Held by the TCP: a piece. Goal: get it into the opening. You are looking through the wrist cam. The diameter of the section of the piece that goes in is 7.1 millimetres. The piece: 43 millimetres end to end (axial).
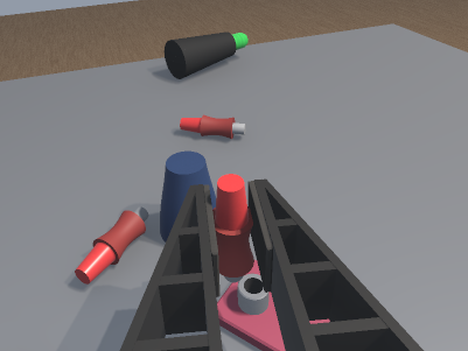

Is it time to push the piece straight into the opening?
No. Swing the piece's tail end 3.4° away from the viewer, pivoting on its tip. Shift the piece 7 mm to the right and 4 mm away from the viewer. Then slide it straight in.
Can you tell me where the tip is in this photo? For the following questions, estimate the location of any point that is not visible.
[233, 274]
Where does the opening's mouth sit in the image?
[253, 285]
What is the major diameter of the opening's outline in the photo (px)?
20
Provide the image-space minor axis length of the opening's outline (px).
16
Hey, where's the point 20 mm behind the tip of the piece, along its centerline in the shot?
[232, 235]
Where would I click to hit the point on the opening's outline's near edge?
[253, 294]
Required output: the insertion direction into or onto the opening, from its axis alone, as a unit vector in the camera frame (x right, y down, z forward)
[0.05, 0.87, 0.48]
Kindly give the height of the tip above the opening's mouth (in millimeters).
10
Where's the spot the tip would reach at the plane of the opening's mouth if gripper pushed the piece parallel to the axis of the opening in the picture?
[233, 293]
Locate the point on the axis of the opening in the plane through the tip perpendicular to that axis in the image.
[253, 266]
